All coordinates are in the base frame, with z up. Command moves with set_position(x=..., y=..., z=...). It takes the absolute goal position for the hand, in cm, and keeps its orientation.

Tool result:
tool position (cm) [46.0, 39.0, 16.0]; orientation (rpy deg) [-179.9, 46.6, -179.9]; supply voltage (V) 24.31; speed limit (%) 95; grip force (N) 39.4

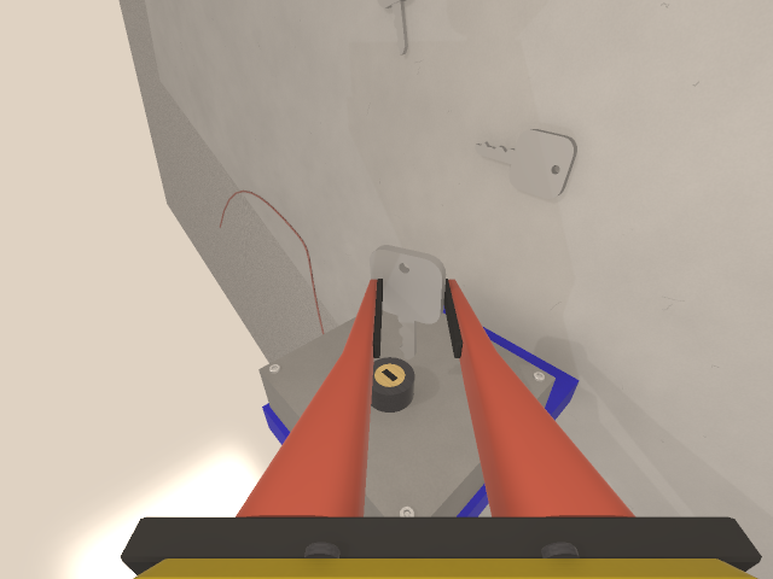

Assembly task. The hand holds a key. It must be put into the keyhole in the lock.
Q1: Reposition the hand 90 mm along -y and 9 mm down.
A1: set_position(x=46.0, y=30.0, z=15.1)
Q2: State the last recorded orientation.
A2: [-179.9, 46.6, -179.9]
